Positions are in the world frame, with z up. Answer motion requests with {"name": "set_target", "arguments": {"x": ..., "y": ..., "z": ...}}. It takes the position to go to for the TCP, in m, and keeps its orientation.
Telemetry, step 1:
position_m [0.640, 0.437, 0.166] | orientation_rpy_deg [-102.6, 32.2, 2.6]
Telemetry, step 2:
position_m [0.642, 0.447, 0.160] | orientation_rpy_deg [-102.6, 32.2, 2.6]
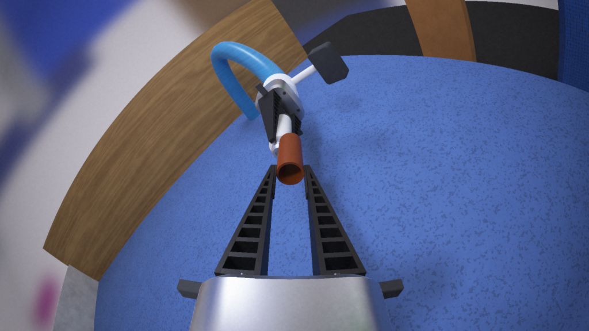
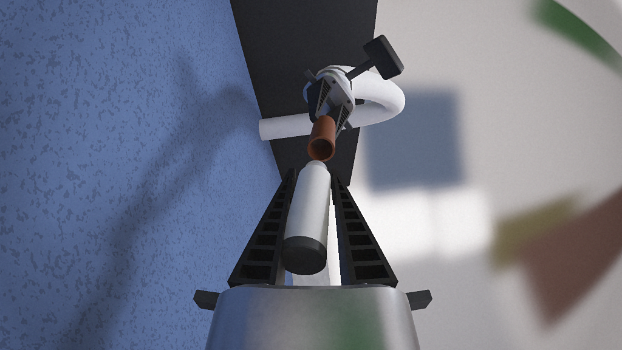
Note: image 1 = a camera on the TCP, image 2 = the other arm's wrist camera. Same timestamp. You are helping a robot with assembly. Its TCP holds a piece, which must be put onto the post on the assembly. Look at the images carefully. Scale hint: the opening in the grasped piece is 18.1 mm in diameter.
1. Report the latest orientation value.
[-102.6, 32.2, 2.6]
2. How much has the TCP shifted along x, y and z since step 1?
[0.002, 0.010, -0.006]
